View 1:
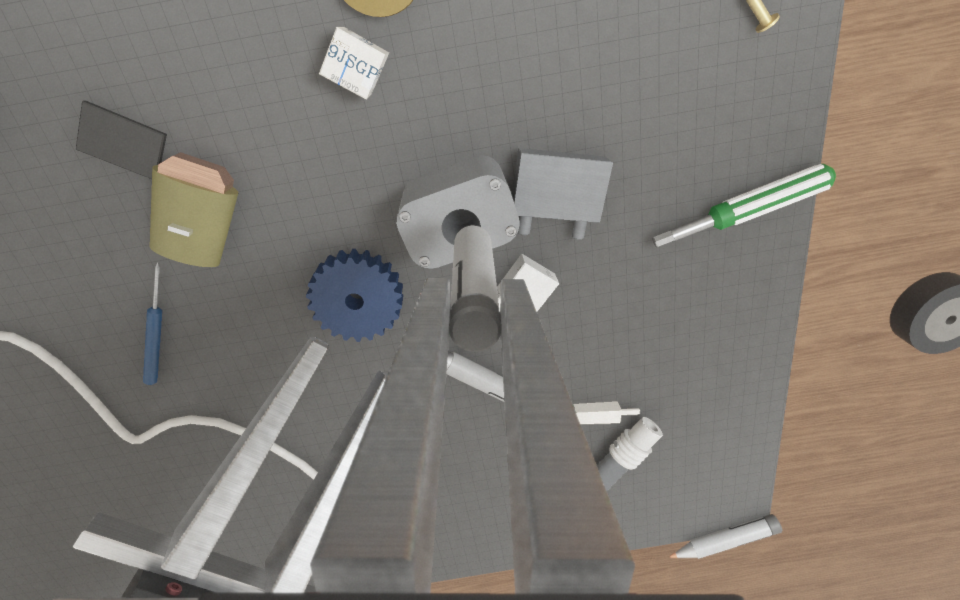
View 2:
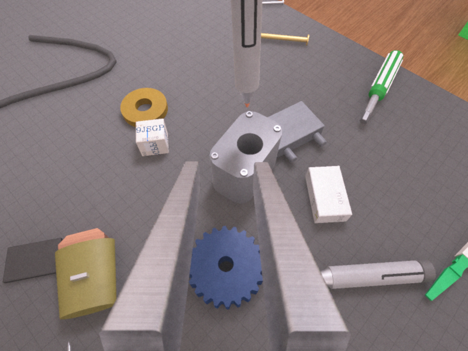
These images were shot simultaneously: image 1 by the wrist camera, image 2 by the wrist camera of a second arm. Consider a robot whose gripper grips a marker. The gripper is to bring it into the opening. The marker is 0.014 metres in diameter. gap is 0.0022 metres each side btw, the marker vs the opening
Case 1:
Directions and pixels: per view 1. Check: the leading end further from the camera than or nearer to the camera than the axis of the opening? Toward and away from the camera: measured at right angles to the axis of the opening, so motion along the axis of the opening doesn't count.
Nearer

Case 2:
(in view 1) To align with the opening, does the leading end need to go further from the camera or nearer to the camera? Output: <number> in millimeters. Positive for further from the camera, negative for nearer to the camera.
9

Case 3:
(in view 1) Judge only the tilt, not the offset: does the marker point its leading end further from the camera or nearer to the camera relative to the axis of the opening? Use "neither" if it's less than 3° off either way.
neither

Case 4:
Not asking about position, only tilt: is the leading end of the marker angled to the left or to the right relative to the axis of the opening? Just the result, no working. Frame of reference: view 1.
Right

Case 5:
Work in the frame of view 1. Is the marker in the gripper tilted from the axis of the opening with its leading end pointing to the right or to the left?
Right
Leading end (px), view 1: [472, 227]
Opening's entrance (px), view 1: [461, 228]
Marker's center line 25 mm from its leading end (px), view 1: [473, 248]
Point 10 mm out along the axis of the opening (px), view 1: [461, 235]
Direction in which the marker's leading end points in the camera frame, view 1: [-0.02, -0.44, 0.90]
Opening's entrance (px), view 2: [249, 143]
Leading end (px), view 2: [247, 106]
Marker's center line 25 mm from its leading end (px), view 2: [247, 76]
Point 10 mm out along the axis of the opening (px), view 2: [250, 135]
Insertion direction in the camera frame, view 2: [0.01, 0.49, 0.87]
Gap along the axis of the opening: 27 mm
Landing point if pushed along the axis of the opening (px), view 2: [245, 131]
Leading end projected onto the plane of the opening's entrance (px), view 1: [469, 207]

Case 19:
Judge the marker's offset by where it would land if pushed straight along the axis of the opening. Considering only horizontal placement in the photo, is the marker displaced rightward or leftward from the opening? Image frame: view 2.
It's displaced leftward.

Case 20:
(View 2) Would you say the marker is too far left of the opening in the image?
Yes

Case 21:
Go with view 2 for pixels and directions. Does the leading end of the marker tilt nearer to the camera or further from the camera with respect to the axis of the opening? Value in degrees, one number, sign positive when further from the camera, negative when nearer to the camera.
1
